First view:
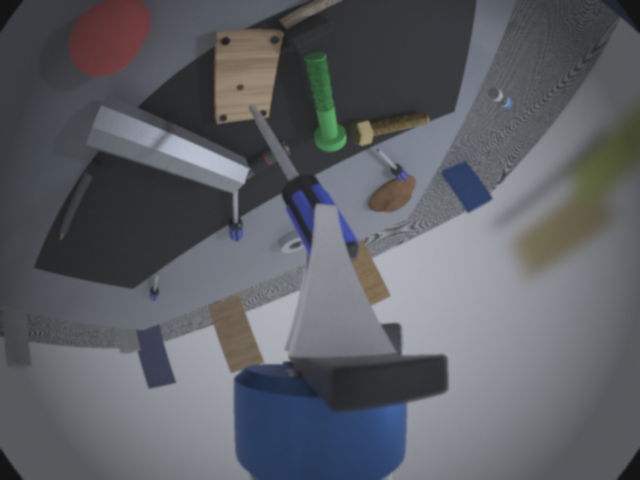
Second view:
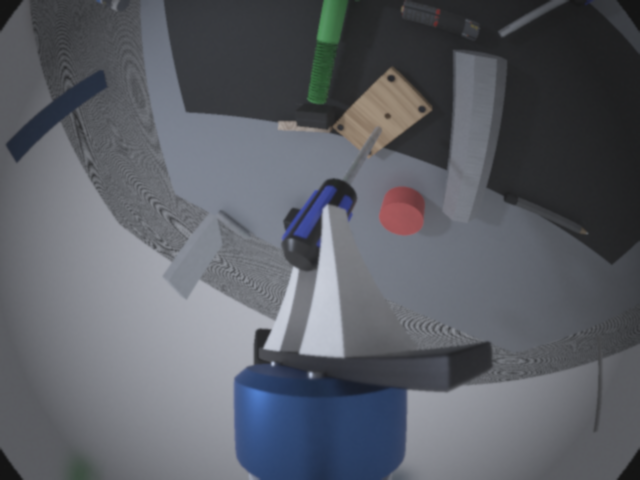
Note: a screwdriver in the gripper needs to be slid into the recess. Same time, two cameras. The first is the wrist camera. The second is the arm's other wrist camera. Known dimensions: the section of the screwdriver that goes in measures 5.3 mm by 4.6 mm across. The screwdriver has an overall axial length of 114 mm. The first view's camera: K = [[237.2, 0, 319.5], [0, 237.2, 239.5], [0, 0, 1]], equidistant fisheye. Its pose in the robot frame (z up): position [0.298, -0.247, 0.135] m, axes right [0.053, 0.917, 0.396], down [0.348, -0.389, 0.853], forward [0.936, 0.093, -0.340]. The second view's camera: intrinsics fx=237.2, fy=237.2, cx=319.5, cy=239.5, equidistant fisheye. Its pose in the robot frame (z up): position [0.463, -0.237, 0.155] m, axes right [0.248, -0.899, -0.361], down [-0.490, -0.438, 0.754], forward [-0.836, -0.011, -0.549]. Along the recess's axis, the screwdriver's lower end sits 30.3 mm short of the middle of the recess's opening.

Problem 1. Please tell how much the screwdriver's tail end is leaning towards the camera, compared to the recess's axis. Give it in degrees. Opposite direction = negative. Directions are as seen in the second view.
-1
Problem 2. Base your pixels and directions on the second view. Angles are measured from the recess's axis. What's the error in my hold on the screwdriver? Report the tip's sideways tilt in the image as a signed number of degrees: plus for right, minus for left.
4°
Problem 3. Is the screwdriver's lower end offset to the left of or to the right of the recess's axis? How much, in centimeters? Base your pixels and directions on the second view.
Left, 0.24 cm
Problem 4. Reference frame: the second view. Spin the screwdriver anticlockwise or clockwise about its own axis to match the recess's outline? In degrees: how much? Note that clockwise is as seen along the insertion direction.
Hard to tell from this view: probably between 22 degrees clockwise and 18 degrees anticlockwise. A closer look or another angle would help.
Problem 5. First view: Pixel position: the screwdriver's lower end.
(252, 107)
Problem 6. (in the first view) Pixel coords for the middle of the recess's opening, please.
(240, 87)
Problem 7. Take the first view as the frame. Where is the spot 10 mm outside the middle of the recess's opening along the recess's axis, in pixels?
(242, 93)
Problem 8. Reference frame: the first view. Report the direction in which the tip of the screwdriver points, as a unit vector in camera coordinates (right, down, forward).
[-0.45, -0.82, 0.35]
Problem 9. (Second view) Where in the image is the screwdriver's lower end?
(378, 129)
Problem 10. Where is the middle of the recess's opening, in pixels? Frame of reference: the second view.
(387, 116)
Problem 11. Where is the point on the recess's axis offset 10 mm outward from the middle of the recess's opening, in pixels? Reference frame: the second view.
(385, 120)
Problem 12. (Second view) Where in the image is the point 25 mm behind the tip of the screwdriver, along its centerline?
(369, 144)
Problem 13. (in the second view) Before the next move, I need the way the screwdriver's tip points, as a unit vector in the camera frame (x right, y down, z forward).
[0.42, -0.73, 0.53]
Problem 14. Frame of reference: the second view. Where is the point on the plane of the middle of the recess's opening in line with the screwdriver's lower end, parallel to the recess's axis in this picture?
(385, 114)
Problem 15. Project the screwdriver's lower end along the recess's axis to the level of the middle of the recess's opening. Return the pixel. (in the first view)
(243, 87)
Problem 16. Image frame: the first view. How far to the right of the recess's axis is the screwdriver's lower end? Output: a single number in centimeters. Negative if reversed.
0.24
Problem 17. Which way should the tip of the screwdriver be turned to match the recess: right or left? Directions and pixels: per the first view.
Right
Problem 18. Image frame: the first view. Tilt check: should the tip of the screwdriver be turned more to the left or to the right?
right
